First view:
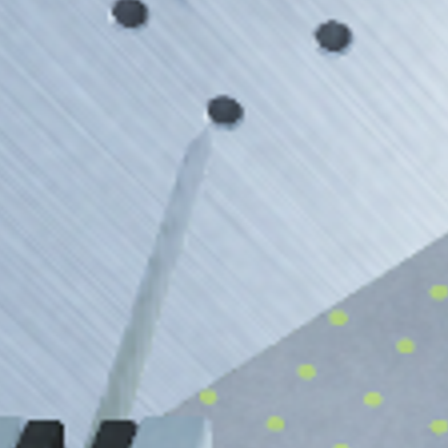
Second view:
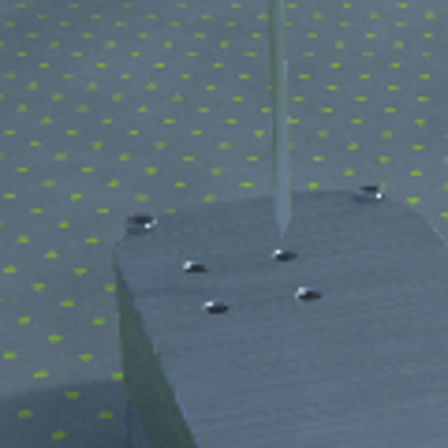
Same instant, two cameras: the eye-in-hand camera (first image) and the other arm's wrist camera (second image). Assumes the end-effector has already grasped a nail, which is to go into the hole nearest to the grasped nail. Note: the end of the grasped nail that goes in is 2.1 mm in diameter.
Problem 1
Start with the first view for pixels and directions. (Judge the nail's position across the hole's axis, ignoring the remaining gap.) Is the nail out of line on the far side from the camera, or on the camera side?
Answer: On the camera side, 3.2 mm.
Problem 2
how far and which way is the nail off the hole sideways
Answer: 0.9 mm left
